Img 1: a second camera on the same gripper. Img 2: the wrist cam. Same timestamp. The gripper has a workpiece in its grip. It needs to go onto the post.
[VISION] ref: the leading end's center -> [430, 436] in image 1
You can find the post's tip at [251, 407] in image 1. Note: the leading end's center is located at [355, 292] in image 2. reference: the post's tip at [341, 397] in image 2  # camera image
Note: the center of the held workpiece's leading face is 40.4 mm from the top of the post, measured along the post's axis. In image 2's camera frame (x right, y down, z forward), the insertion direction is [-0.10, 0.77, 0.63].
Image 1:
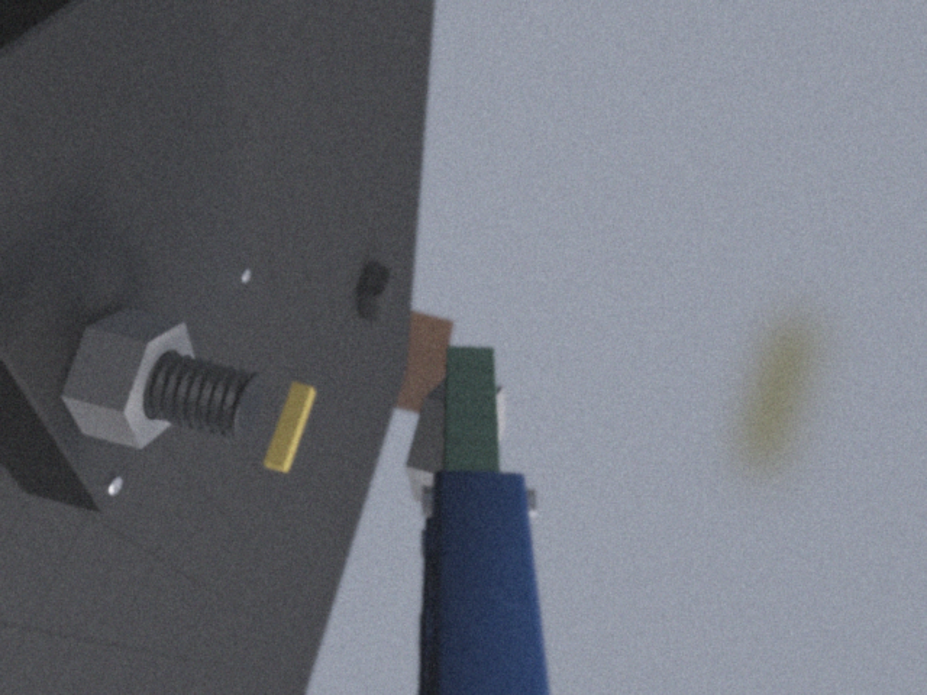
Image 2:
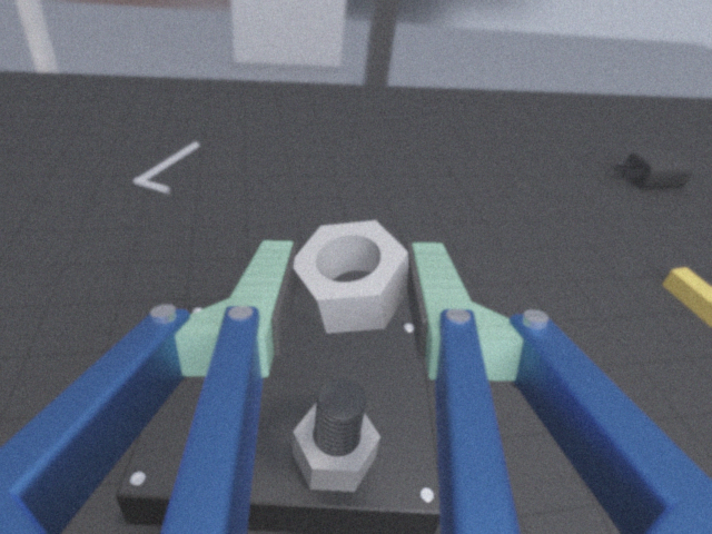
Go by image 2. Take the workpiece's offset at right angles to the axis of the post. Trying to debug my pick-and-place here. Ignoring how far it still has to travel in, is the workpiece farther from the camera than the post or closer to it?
Farther
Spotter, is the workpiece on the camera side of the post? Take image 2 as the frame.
No
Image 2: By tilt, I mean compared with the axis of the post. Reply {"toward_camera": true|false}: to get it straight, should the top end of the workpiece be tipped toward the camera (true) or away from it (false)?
{"toward_camera": false}
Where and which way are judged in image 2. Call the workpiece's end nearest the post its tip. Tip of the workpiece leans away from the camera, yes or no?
Yes
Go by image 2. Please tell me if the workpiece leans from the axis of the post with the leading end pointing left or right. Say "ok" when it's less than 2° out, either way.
Right
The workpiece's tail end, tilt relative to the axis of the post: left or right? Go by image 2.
Left
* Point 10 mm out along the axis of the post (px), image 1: [294, 418]
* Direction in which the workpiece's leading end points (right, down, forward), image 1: [-0.94, -0.21, 0.27]
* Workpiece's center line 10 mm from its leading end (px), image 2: [350, 267]
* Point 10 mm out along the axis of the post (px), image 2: [344, 377]
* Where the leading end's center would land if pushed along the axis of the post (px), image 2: [342, 385]
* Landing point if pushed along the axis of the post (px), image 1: [259, 391]
